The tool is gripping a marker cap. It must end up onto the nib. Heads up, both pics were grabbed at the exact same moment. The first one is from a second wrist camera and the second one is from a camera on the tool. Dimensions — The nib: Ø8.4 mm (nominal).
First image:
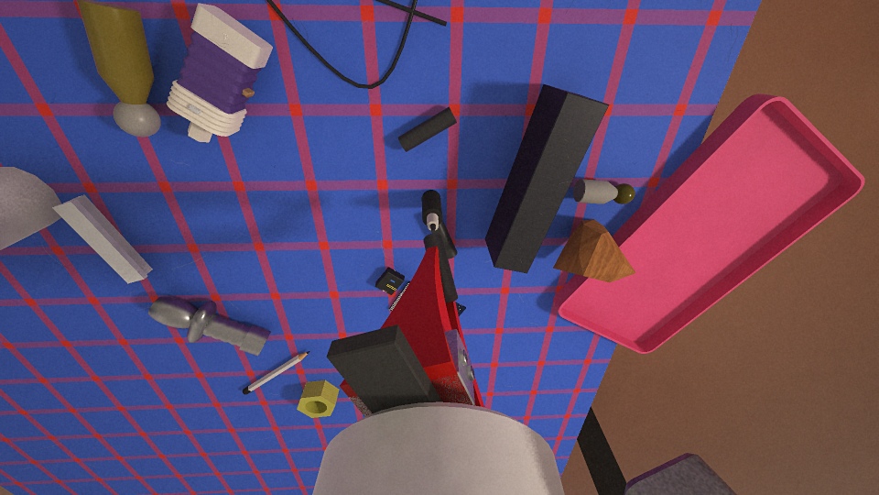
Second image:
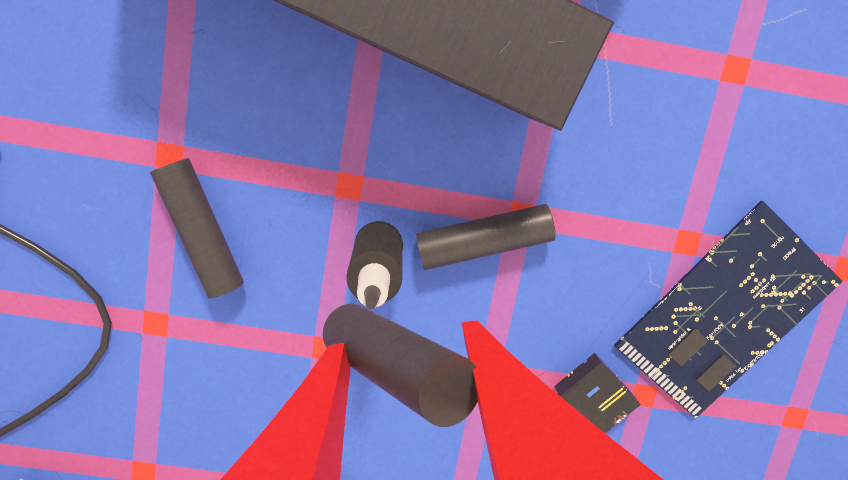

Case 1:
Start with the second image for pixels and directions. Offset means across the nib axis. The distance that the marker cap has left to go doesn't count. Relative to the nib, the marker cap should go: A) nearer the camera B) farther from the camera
A
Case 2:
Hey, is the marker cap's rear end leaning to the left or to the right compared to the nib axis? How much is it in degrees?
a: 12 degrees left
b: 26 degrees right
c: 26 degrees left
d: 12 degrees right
b
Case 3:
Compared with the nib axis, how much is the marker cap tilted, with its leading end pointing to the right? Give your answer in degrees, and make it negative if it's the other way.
-26
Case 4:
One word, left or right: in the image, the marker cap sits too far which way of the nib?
left
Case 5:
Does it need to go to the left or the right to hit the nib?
right
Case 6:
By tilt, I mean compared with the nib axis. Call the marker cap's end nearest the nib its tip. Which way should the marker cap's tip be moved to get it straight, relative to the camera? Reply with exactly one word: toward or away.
toward
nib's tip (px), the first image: (433, 231)
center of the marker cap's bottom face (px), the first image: (432, 238)
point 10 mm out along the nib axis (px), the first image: (433, 239)
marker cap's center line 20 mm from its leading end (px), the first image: (439, 266)
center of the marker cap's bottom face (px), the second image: (348, 330)
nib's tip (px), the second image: (371, 304)
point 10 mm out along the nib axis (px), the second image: (369, 319)
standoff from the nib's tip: 15.8 mm
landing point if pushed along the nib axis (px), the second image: (353, 305)
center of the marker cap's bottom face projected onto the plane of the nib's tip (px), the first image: (431, 226)
